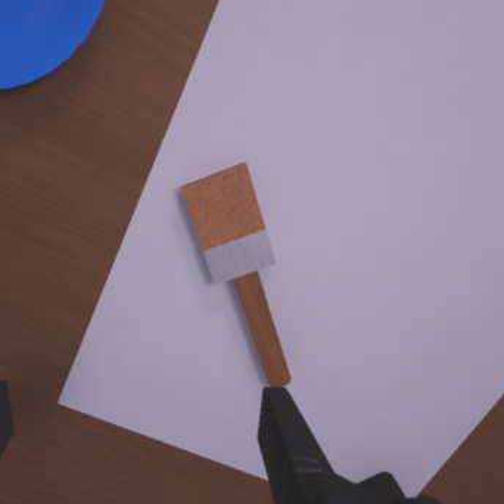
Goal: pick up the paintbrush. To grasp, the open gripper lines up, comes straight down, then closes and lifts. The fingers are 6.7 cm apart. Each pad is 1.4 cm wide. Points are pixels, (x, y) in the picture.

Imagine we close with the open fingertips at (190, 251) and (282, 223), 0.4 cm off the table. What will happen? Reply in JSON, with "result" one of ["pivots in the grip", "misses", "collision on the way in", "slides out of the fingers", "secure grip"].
{"result": "secure grip"}
